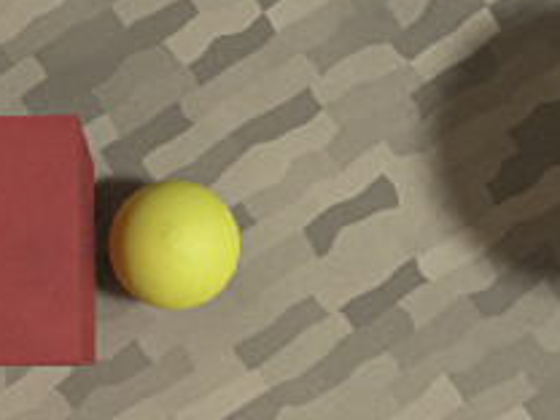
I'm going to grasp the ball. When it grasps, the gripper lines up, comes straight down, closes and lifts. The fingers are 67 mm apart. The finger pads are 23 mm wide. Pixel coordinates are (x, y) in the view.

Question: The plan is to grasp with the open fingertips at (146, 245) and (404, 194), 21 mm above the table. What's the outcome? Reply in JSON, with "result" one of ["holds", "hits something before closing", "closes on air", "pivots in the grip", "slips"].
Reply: {"result": "hits something before closing"}
